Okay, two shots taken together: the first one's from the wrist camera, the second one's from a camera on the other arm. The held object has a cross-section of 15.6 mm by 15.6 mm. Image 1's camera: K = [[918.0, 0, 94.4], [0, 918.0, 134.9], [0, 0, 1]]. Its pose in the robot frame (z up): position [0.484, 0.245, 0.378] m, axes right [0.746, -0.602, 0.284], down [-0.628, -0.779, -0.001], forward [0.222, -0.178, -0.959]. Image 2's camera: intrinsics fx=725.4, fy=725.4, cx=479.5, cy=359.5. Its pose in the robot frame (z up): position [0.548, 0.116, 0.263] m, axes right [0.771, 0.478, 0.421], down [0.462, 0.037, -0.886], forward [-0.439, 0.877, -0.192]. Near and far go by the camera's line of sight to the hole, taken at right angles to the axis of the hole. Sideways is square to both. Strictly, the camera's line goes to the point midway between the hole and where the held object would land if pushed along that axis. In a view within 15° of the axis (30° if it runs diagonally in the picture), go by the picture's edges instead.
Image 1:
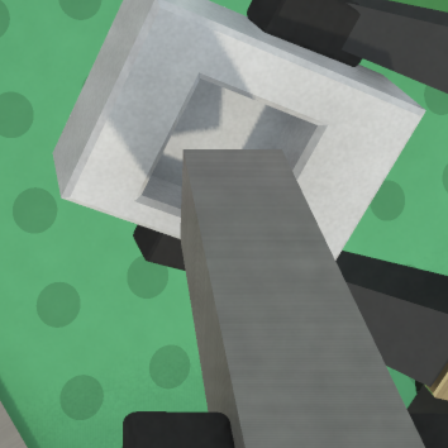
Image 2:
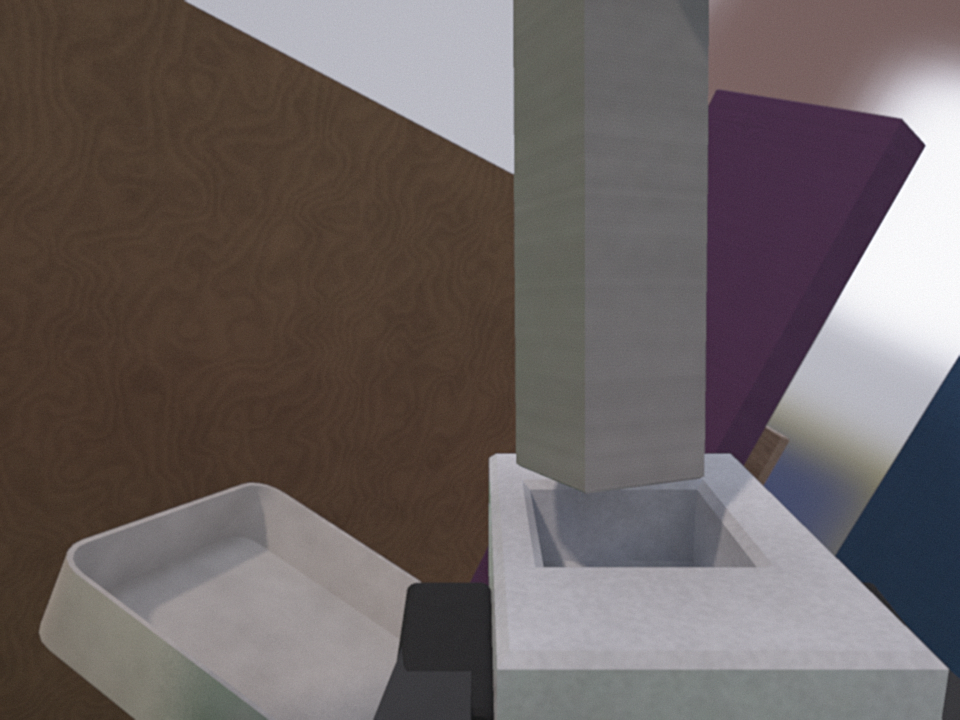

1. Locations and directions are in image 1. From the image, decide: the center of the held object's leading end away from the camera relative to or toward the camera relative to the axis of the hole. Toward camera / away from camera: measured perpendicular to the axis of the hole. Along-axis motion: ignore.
away
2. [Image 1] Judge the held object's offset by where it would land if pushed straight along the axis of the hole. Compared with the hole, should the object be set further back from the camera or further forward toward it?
Further forward
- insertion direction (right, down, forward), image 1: [-0.12, -0.40, 0.91]
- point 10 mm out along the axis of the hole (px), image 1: [247, 190]
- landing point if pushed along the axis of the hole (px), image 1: [221, 178]
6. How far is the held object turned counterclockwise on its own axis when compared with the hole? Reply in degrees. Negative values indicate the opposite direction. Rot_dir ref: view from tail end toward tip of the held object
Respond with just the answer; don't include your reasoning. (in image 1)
+24
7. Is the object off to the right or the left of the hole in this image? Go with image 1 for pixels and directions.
The left
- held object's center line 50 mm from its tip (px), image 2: [606, 34]
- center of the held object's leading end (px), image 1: [229, 193]
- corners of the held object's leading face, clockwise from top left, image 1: [183, 148], [281, 148], [274, 236], [179, 236]
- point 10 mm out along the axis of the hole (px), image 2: [634, 436]
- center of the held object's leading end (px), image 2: [605, 472]
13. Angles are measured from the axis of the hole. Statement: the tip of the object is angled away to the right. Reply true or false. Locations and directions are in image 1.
true
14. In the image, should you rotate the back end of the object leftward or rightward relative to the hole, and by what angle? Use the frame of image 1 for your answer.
Rightward, 5°
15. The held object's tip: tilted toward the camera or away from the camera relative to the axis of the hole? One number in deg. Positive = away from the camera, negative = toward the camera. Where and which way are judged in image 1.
+6
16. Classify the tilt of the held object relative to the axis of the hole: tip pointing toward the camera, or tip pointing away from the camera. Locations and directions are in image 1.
away
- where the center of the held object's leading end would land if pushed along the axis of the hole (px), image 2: [604, 516]
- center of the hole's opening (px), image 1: [230, 163]
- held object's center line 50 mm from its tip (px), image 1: [285, 379]
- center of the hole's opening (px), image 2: [630, 517]
